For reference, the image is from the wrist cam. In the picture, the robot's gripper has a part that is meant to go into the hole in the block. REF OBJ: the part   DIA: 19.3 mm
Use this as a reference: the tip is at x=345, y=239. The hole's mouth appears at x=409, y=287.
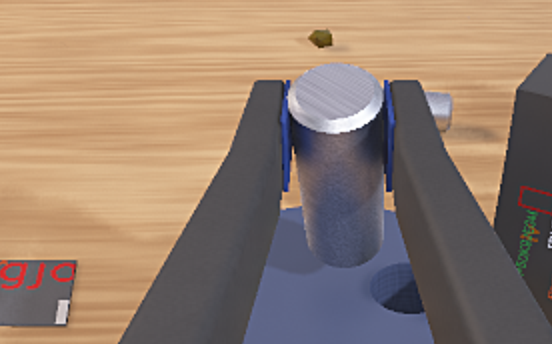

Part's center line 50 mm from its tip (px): x=335, y=102
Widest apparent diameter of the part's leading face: 62 px
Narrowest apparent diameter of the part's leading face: 51 px
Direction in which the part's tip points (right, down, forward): [0.05, 0.73, 0.69]
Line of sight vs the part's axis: 33 degrees
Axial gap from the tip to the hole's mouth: 10.3 mm
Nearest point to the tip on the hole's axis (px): x=411, y=256
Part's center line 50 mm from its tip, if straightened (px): x=347, y=57
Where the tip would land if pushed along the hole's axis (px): x=345, y=270
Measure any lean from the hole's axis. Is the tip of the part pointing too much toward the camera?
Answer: No
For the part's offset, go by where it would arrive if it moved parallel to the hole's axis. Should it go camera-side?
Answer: Yes.
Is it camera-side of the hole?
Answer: No.
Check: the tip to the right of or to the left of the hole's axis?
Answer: Left
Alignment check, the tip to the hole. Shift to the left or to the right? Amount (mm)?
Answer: Right, 16.5 mm
